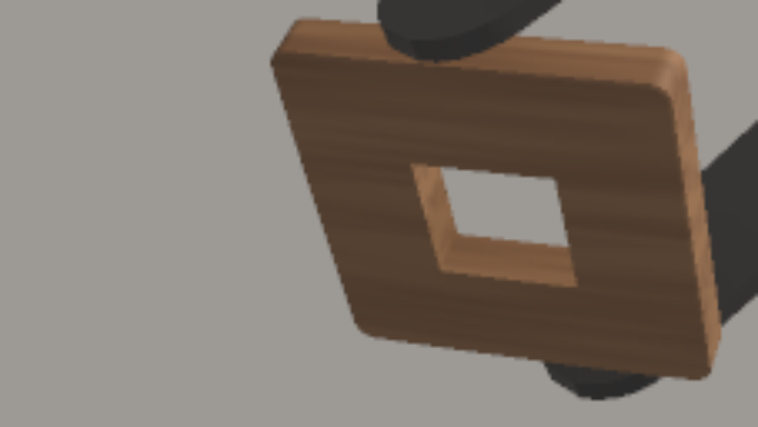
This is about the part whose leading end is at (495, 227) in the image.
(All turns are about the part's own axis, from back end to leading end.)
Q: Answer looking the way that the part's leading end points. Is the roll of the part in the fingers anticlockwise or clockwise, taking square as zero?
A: anticlockwise
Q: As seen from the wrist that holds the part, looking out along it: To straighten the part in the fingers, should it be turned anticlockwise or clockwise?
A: clockwise
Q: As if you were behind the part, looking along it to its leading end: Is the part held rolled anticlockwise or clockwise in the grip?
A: anticlockwise
